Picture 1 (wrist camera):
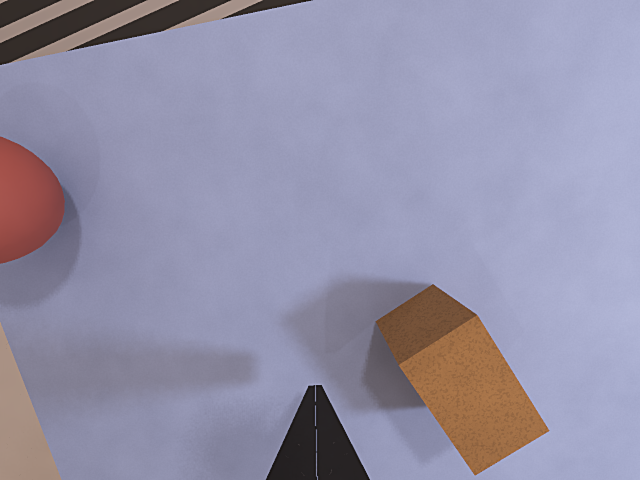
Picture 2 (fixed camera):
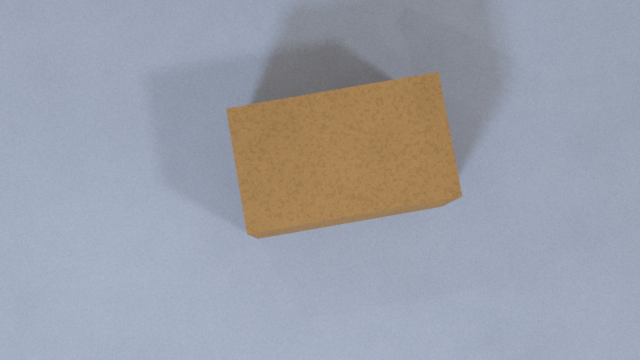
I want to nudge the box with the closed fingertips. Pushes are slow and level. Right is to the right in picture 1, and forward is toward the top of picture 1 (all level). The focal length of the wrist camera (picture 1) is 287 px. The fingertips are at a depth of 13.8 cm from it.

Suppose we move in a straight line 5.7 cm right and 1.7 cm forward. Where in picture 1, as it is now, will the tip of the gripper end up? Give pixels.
(435, 366)

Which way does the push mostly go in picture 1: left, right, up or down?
right

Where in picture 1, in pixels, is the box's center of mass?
(451, 369)

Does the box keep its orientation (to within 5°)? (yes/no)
no
